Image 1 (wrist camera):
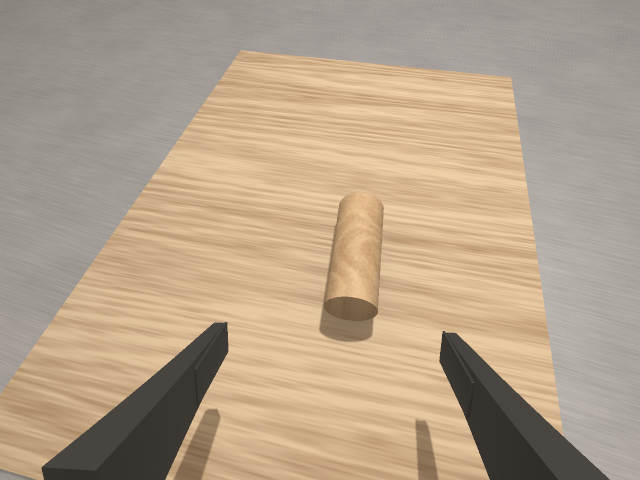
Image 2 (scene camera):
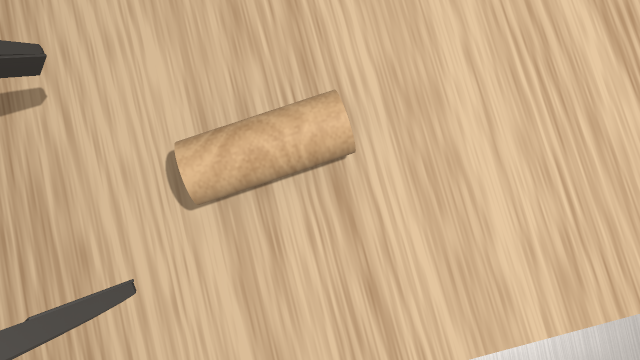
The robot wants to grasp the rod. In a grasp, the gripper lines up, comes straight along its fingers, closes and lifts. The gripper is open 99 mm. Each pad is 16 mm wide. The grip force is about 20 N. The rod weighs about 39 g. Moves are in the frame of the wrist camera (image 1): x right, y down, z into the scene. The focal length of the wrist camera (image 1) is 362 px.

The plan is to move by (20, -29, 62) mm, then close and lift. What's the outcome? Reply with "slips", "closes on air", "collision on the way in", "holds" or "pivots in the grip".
holds
